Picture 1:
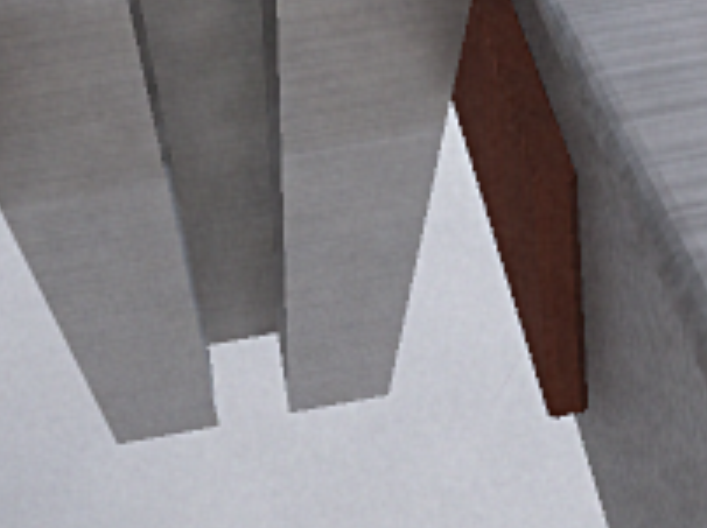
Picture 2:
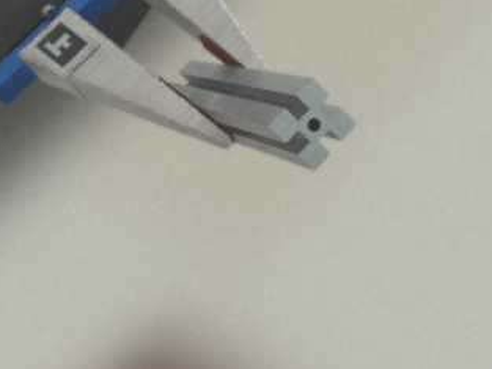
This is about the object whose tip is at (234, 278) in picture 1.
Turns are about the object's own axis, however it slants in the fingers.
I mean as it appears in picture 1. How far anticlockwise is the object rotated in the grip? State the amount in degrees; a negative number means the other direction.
0

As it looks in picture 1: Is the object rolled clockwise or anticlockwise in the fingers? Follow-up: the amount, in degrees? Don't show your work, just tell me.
0°

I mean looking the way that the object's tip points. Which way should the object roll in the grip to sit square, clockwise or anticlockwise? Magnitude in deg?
0°
